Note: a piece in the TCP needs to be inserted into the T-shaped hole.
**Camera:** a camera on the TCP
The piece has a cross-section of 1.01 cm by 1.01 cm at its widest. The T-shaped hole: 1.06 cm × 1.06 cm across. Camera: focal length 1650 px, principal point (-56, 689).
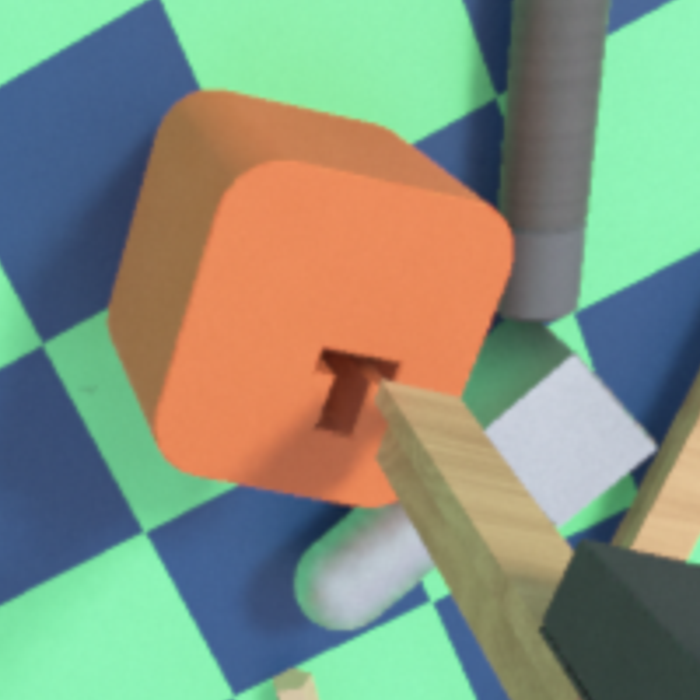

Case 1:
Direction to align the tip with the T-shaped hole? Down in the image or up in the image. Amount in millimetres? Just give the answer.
0.9 mm up

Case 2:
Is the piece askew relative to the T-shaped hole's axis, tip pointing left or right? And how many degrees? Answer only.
4.0° right

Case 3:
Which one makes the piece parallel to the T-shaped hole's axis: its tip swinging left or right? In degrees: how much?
4.0° left

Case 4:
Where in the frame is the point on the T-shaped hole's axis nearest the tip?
(366, 419)

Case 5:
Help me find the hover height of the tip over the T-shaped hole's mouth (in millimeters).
8.5

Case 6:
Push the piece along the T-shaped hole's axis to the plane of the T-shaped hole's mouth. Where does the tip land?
(386, 400)

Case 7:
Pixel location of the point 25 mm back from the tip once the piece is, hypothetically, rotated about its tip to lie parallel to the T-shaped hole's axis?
(471, 509)

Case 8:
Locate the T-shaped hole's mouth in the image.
(348, 395)

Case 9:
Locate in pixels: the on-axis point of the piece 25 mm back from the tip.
(456, 506)

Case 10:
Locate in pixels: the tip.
(405, 425)
